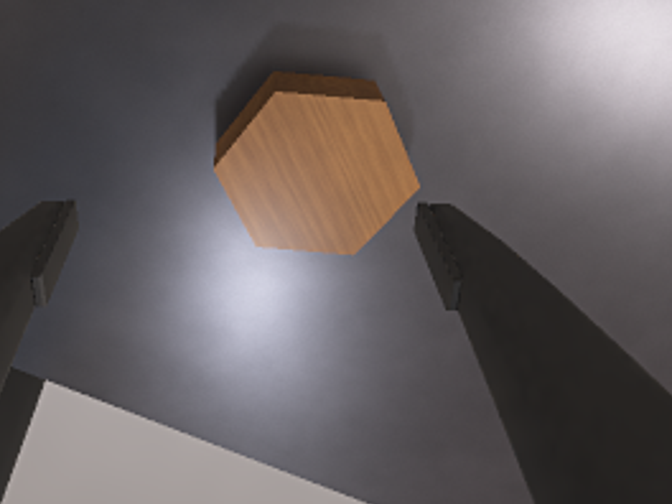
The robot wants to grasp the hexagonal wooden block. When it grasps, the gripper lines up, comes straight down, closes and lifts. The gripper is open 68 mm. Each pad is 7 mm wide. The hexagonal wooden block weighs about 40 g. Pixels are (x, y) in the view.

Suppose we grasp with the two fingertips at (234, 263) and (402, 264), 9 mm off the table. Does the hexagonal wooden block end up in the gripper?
No.
